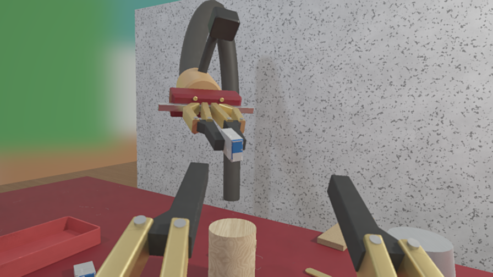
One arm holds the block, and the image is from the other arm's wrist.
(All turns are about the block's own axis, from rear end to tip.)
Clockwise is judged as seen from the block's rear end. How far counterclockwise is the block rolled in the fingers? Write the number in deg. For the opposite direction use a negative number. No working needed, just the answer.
-6

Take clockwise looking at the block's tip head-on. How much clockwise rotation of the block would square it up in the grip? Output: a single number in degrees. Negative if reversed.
6
